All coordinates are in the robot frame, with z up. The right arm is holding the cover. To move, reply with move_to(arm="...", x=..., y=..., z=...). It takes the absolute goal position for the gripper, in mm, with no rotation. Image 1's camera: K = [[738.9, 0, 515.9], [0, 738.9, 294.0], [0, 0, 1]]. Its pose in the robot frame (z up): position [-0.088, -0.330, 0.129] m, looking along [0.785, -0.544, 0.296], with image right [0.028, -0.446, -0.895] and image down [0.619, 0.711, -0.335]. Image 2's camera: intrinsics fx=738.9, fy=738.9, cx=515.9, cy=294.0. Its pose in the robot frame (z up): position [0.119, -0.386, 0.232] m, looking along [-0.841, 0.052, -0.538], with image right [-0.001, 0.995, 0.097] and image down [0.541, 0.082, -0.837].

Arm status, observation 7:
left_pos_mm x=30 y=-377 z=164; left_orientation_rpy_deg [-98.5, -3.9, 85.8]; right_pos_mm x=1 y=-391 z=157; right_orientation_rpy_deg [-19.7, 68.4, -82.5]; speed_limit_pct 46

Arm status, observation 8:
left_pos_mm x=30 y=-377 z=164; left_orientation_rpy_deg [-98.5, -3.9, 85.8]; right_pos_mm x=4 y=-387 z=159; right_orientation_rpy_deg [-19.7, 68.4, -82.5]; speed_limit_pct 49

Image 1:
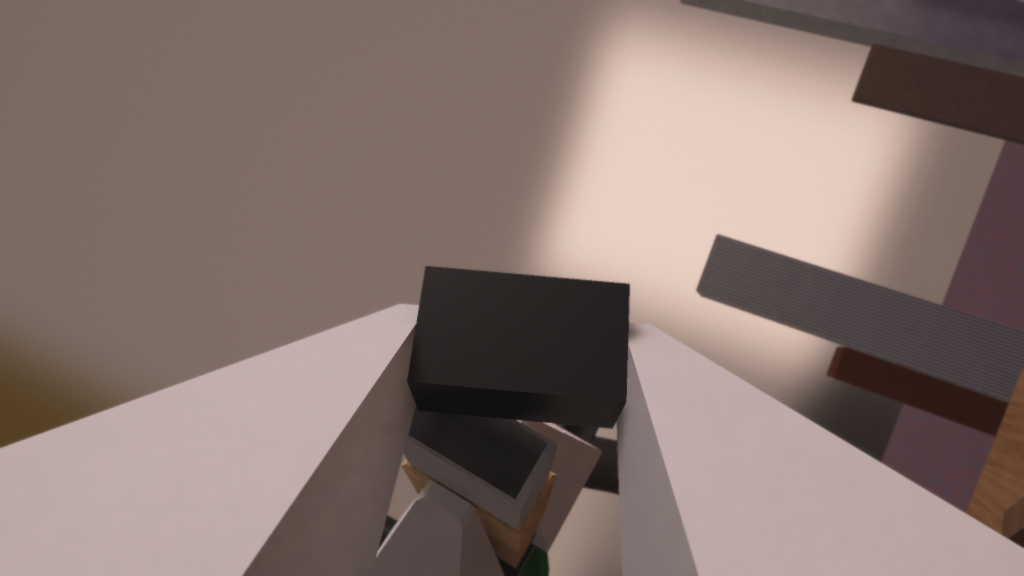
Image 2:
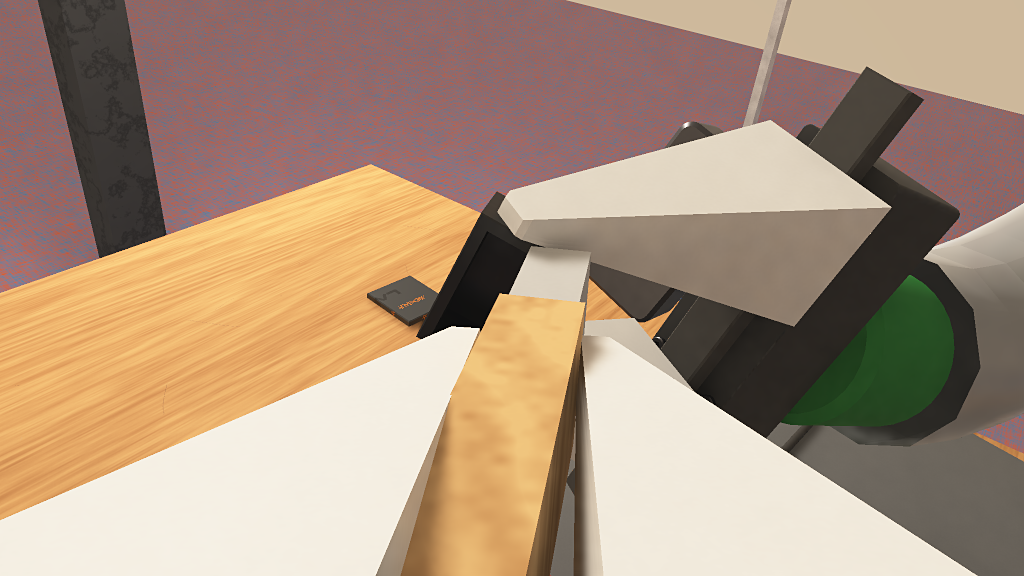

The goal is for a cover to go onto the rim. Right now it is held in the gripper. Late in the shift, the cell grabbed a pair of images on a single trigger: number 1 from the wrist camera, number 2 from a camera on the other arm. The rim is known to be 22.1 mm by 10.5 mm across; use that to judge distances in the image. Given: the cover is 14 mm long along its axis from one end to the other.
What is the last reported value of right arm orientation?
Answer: [-19.7, 68.4, -82.5]
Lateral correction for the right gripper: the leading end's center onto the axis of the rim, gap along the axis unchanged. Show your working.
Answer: Now at x=4 y=-387 z=159
Move by x=2 y=12 z=1
x: 4 + 2 = 6
y: -387 + 12 = -375
z: 159 + 1 = 160
=> move_to(arm="right", x=6, y=-375, z=160)
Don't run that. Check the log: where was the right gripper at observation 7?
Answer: x=1 y=-391 z=157
